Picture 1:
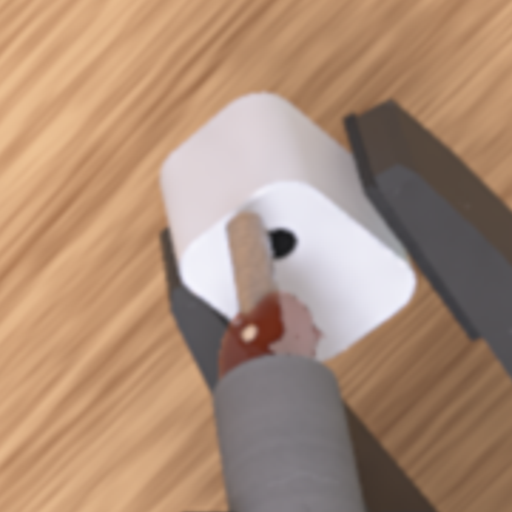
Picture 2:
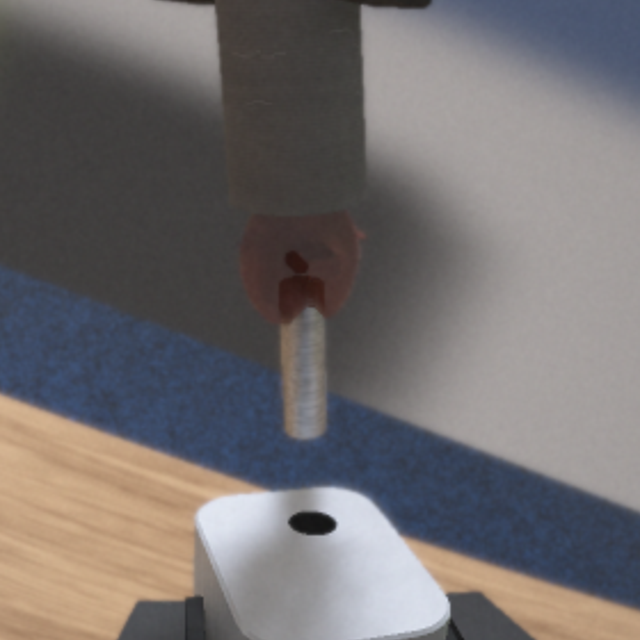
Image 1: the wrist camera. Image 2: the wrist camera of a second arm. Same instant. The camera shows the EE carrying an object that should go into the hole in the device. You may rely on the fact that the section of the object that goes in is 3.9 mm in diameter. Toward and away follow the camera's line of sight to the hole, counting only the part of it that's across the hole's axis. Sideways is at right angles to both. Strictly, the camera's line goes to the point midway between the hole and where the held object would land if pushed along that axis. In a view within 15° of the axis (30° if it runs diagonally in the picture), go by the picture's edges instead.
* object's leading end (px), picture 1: (245, 225)
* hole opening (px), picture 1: (277, 244)
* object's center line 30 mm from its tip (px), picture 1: (288, 469)
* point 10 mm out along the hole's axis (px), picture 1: (295, 307)
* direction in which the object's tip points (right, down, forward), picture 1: [0.02, -0.78, 0.62]
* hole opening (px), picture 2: (312, 523)
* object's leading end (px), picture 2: (305, 428)
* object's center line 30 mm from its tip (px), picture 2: (292, 93)
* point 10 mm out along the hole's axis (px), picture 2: (322, 415)
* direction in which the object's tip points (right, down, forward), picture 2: [0.08, 0.91, 0.41]
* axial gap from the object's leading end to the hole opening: 5.1 mm
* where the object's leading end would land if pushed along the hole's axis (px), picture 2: (301, 479)
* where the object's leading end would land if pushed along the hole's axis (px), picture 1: (236, 193)
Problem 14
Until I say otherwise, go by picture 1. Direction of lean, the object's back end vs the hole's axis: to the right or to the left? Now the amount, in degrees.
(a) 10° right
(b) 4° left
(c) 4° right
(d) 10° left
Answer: b
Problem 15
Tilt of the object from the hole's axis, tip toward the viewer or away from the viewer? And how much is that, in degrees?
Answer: toward, 7°
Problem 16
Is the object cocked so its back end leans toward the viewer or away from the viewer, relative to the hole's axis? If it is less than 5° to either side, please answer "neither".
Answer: away
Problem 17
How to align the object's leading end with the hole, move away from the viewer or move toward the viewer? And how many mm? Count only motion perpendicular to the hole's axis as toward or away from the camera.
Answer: away, 7.7 mm
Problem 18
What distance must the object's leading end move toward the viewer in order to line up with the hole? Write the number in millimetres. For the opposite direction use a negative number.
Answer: -7.7
